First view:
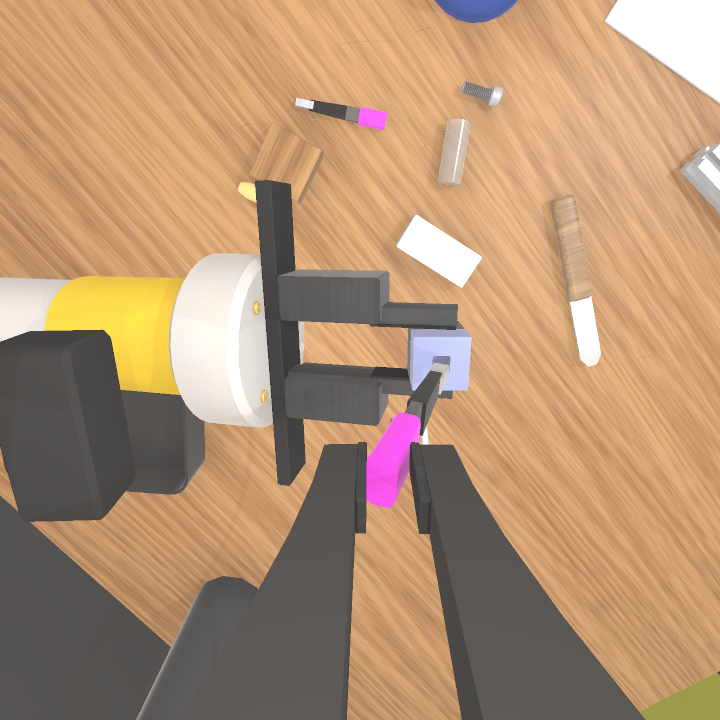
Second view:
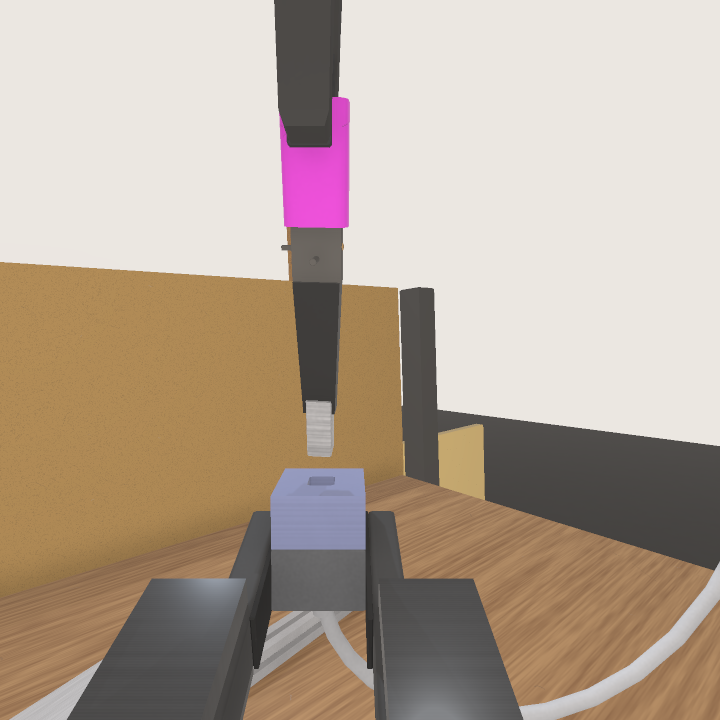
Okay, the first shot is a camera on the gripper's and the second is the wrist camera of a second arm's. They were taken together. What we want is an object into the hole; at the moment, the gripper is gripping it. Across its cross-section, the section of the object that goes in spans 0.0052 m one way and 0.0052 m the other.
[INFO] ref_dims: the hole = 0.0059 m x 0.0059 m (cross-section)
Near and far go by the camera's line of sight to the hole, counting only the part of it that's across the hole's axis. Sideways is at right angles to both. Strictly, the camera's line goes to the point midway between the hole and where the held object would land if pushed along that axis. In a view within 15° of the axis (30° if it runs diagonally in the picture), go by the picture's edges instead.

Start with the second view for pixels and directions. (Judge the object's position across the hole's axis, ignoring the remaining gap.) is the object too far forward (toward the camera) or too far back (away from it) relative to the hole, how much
too far forward, 1.3 mm
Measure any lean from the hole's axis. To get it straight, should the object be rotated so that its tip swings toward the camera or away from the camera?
Toward the camera
